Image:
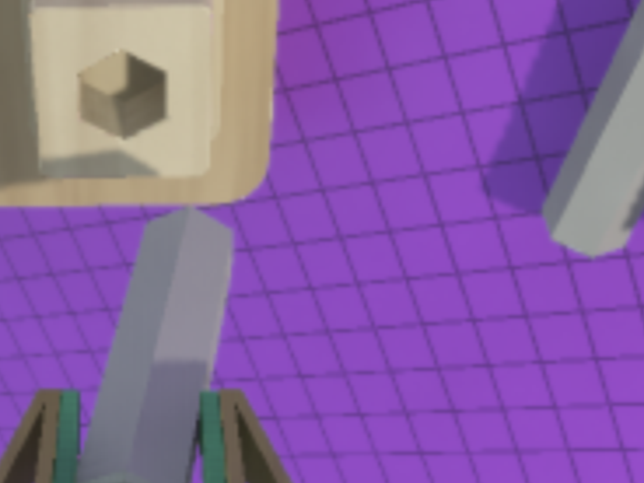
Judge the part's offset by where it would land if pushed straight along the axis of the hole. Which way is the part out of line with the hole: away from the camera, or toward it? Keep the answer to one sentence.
It is out of line away from the camera.

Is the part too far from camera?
Yes

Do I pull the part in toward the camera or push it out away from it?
Pull it in toward the camera, 13.2 mm.

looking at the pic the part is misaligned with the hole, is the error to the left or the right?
to the right

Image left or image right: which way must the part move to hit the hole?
Image left

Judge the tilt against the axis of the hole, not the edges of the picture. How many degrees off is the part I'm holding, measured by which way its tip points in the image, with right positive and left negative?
9°

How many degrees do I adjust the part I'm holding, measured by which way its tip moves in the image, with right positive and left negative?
-9°
